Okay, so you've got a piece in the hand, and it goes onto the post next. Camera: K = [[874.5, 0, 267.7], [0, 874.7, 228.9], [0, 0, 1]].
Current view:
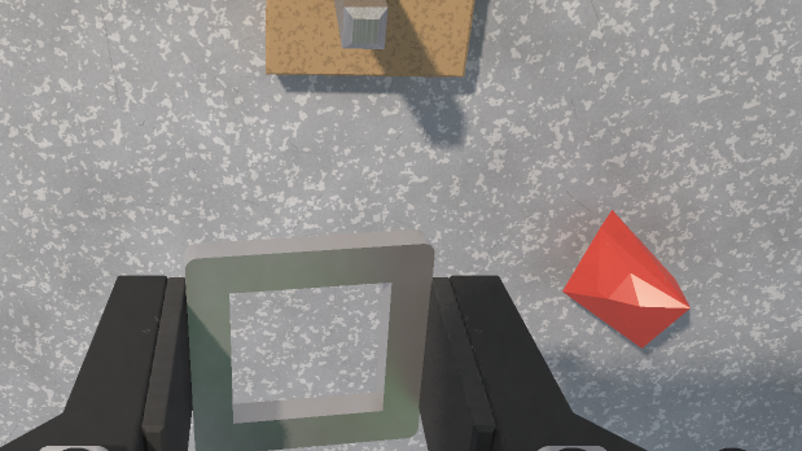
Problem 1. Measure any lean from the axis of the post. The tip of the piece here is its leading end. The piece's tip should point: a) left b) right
b
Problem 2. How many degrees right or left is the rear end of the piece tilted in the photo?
8° right.
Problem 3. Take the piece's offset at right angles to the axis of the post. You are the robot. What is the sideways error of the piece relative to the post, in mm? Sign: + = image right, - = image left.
-16.5 mm
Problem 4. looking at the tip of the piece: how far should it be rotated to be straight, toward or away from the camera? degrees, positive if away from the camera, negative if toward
-3°
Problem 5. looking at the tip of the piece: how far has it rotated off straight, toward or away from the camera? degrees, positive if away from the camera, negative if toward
+3°
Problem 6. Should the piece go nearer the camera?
Yes
